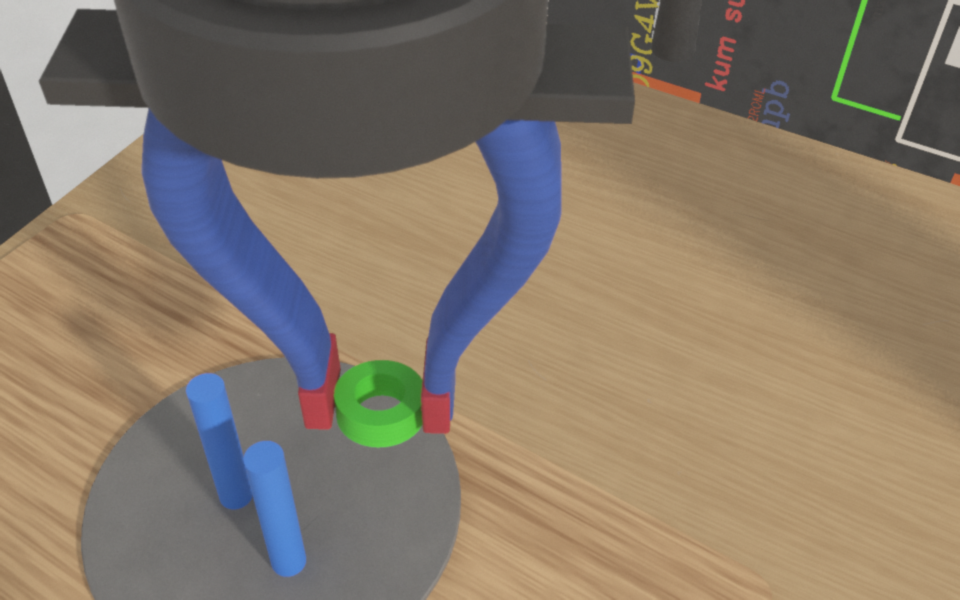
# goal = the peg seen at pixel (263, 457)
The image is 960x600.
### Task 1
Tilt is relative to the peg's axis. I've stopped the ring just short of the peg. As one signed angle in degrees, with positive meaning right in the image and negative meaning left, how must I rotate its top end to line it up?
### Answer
-2°
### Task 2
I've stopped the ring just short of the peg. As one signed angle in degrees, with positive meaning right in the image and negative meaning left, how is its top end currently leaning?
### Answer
2°
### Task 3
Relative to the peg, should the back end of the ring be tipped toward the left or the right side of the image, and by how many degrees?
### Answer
Toward the left side, 2 degrees
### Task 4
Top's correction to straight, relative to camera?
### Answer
5° toward the camera.
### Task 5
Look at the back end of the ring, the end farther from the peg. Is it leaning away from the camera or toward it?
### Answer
Away
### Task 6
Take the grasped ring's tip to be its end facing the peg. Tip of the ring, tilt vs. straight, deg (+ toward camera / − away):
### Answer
5°
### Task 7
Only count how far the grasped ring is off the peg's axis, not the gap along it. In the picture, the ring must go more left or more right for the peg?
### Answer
More left
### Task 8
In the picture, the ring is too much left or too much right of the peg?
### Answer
Too much right
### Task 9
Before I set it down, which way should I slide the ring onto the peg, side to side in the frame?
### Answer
Left
